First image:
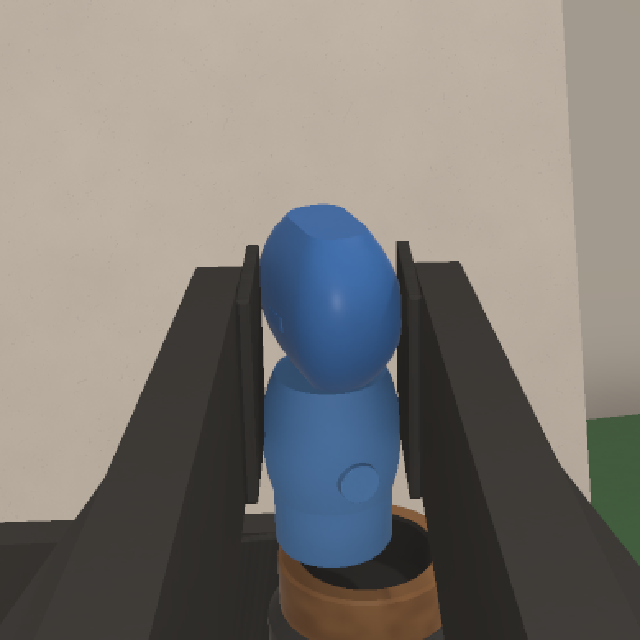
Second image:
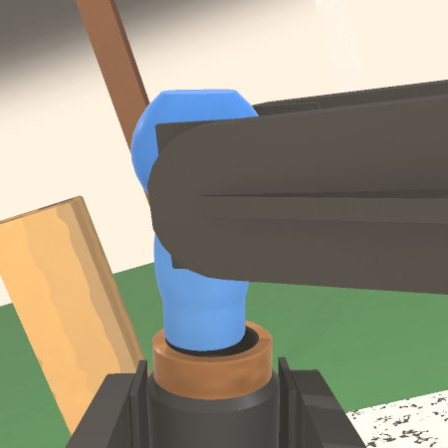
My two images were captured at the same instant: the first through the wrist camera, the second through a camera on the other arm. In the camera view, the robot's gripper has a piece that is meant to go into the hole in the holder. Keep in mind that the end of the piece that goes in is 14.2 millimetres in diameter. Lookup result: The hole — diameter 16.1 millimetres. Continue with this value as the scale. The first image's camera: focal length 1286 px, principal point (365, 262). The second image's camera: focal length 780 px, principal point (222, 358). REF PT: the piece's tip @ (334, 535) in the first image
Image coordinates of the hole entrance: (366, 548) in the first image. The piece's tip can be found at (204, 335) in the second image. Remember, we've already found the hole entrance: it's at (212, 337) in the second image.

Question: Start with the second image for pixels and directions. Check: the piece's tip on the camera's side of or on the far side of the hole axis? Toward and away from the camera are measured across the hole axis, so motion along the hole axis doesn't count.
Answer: camera's side

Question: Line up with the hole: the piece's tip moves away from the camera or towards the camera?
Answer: away

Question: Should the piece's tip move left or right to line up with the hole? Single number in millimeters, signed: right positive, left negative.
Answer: 1.3

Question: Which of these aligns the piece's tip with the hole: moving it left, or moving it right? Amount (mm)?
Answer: right, 1.3 mm
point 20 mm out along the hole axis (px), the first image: (364, 403)
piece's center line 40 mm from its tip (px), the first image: (326, 226)
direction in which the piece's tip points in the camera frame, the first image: [0.01, 0.93, 0.36]
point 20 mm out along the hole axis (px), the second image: (210, 229)
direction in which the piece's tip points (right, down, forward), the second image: [0.01, 0.91, 0.41]
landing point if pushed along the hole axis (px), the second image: (204, 346)
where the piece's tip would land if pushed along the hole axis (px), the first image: (334, 550)
